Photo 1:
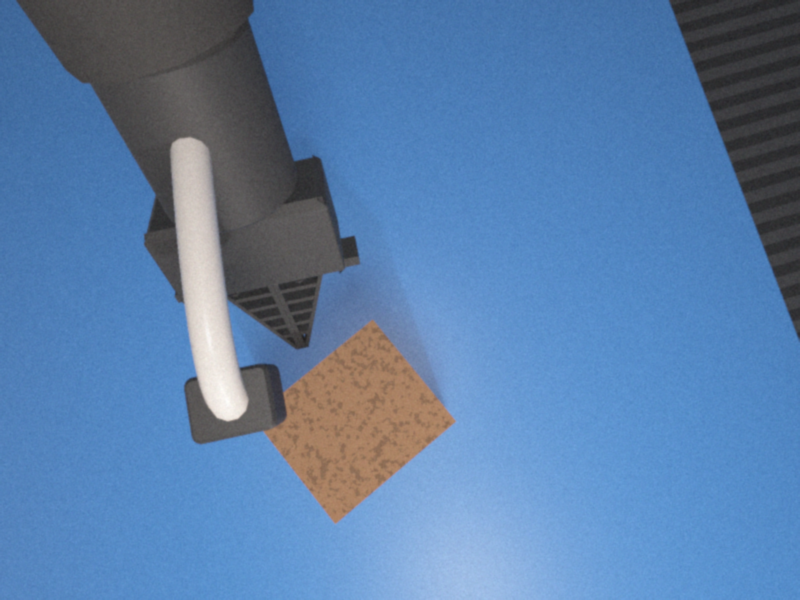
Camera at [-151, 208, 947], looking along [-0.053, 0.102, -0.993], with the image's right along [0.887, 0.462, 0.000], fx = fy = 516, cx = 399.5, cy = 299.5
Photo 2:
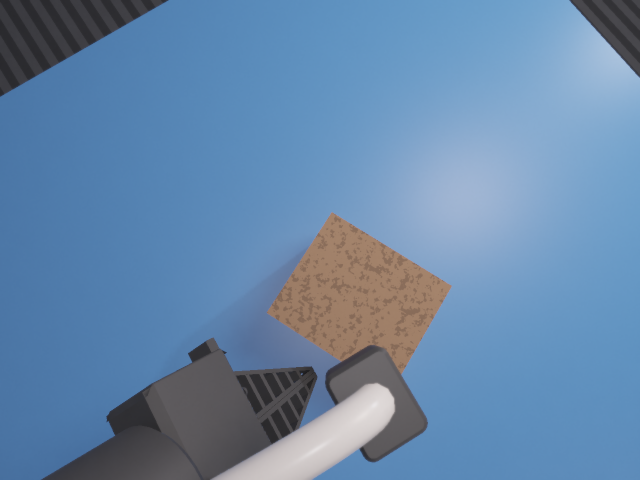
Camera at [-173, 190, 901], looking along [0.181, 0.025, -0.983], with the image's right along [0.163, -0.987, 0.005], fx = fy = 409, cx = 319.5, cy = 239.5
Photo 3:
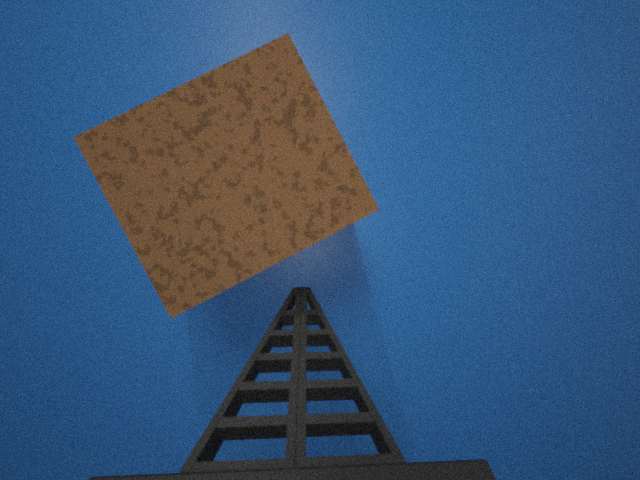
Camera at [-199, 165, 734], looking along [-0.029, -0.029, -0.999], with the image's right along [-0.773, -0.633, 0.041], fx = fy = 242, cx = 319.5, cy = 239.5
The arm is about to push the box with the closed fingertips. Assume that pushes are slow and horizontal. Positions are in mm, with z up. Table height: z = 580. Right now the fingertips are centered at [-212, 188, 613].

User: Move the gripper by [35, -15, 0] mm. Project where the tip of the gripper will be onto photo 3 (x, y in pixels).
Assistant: [265, 222]

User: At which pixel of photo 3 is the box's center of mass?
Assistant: [249, 190]

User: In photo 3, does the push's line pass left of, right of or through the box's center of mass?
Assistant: Through it

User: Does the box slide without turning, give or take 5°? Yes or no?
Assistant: Yes

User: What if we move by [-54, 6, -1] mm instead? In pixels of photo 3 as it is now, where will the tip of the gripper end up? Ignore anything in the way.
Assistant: [376, 367]

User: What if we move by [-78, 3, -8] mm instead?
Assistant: [410, 384]
